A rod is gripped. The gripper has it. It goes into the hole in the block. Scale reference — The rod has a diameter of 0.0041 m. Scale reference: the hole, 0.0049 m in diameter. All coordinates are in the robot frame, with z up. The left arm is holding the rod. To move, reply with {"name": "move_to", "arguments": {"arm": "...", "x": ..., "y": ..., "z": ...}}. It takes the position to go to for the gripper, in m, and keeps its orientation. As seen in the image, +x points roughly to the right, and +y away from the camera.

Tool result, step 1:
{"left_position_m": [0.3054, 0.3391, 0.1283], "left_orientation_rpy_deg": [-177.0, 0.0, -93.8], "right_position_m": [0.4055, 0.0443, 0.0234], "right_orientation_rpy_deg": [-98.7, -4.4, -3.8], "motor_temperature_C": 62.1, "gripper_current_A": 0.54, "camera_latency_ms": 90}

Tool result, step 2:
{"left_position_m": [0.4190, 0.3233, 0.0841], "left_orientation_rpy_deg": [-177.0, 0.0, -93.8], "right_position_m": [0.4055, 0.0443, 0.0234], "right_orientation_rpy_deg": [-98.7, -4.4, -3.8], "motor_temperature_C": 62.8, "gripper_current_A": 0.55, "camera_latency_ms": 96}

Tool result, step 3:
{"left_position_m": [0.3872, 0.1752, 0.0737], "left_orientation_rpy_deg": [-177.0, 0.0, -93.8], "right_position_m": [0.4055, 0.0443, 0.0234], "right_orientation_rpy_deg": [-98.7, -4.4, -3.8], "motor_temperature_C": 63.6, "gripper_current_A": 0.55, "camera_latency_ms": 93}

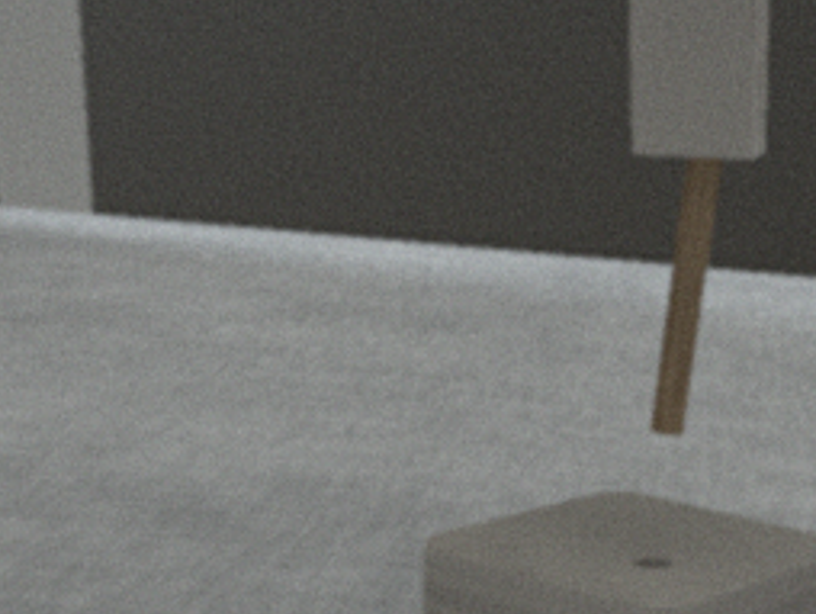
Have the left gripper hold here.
{"name": "move_to", "arguments": {"arm": "left", "x": 0.3872, "y": 0.1752, "z": 0.0737}}
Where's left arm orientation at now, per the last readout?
[-177.0, 0.0, -93.8]
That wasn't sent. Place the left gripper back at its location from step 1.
{"name": "move_to", "arguments": {"arm": "left", "x": 0.3054, "y": 0.3391, "z": 0.1283}}
